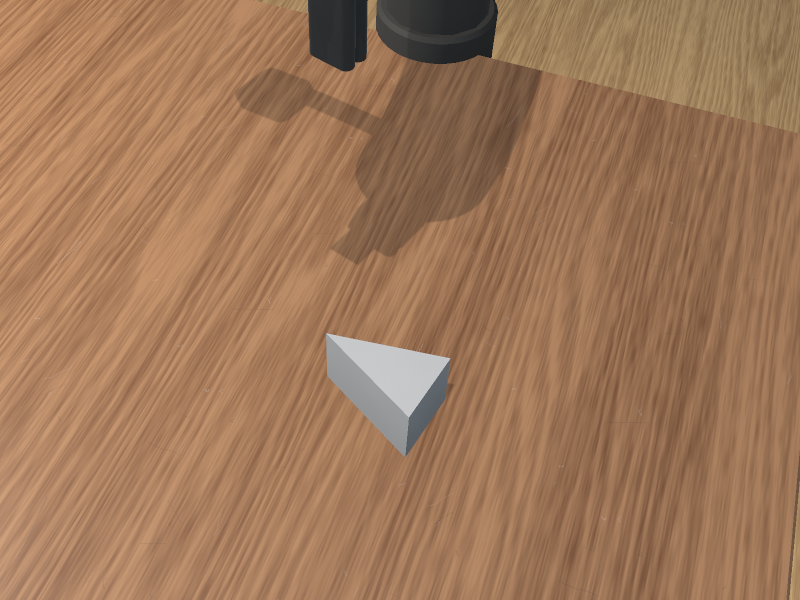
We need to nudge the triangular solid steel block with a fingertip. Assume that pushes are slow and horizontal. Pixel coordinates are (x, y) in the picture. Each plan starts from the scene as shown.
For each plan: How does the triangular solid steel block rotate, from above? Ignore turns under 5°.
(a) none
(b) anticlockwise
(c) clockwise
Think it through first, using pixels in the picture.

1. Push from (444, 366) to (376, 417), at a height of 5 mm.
Center of mass: (393, 390)
The line of the push goes through the center of mass.
The fingertip meets that side 35° from head-on, so it slides along it, and the force ends up left of the center of mass.
That turns it clockwise.
Answer: c

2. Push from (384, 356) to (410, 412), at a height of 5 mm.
Center of mass: (393, 390)
Looking along the push, its line passes 7 mm left of the center of mass.
Pushing on the left turns it clockwise.
Answer: c

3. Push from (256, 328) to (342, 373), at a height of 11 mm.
Center of mass: (393, 390)
Looking along the push, its line passes 1 mm right of the center of mass.
That leaves almost no lever to turn it.
Answer: a
